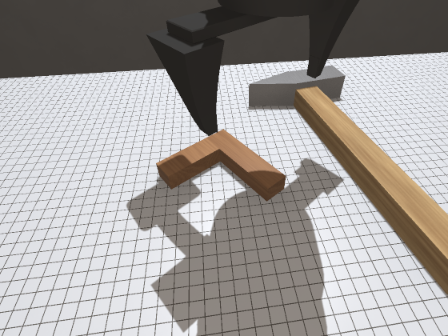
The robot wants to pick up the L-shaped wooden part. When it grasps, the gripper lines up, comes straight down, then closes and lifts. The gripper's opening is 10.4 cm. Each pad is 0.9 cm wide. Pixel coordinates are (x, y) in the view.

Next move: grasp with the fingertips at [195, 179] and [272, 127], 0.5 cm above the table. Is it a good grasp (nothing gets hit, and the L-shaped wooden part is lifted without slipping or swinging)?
Yes
